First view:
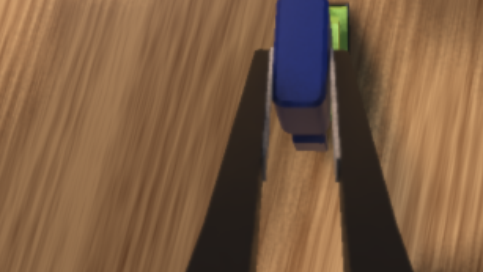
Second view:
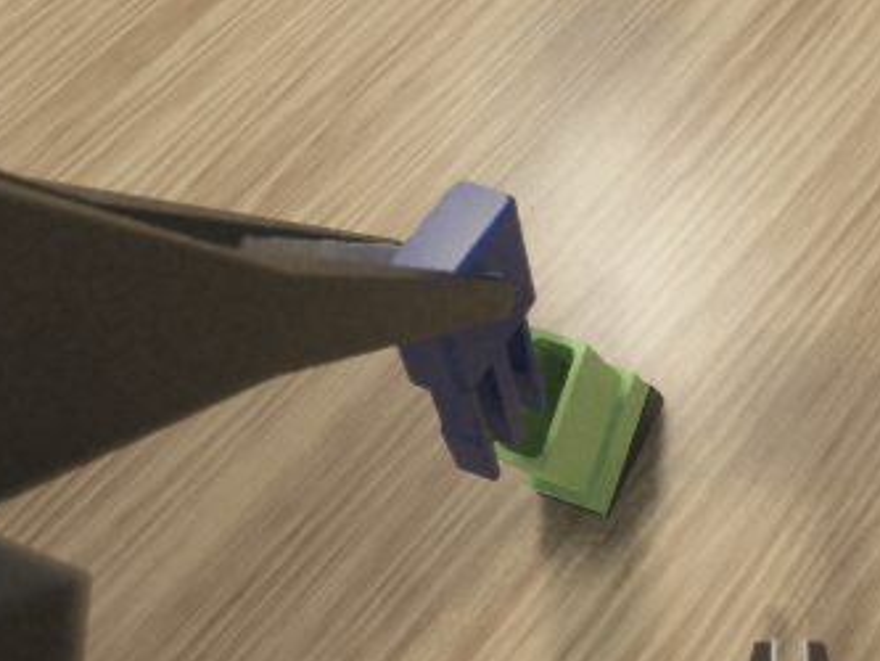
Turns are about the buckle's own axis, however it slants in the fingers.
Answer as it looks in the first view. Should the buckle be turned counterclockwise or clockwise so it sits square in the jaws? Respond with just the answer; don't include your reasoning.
counterclockwise
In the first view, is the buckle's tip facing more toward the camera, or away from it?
away
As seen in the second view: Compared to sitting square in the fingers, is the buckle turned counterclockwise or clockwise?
clockwise
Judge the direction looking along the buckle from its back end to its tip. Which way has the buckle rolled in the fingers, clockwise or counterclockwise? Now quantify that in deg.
2° clockwise
